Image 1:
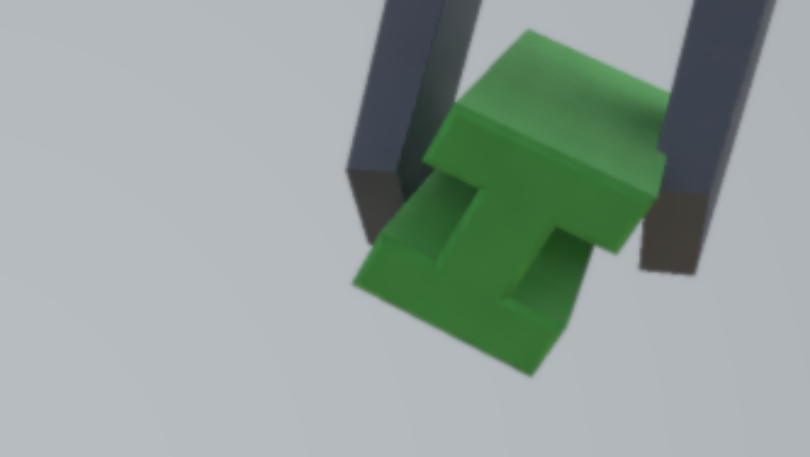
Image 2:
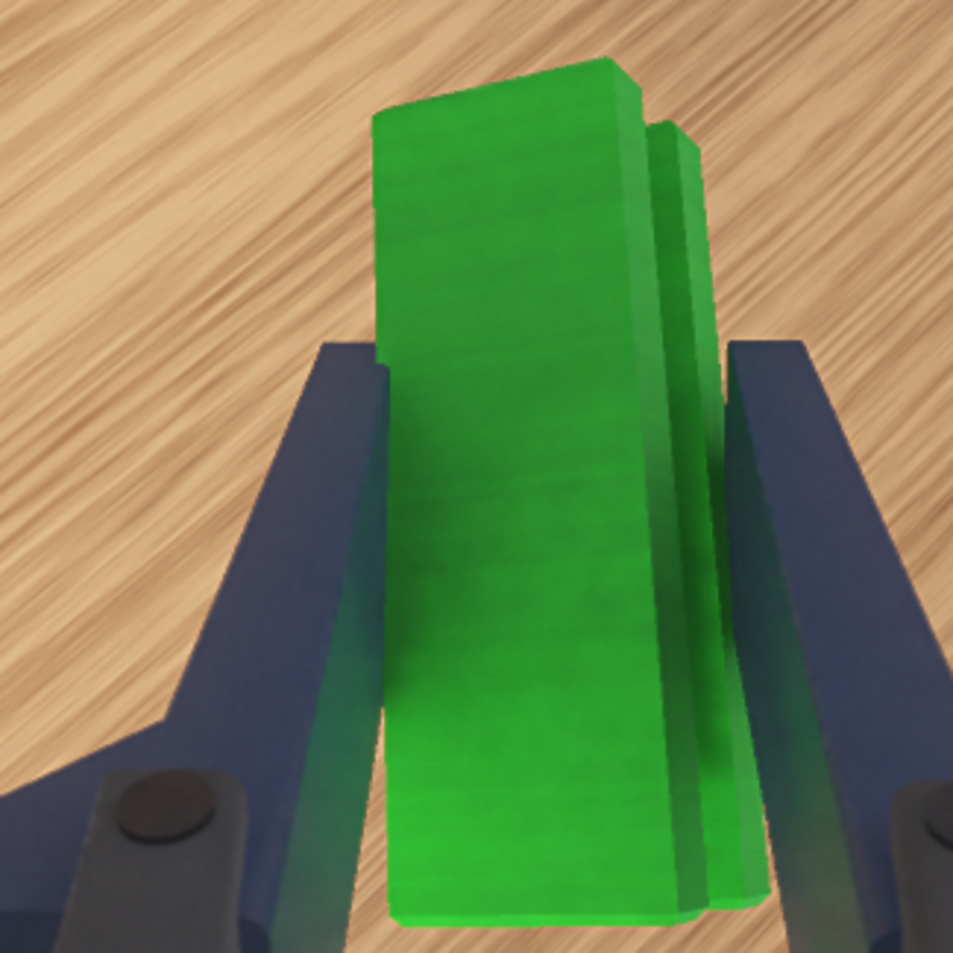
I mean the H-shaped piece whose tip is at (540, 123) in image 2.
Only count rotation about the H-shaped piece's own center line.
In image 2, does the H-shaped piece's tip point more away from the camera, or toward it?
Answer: away
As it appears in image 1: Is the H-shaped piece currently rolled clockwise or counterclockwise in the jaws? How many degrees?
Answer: 23° clockwise
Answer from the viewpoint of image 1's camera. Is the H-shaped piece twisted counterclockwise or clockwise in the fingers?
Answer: clockwise
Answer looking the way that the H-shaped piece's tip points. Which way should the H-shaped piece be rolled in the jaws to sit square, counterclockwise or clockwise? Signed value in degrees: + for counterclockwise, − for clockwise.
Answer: -23
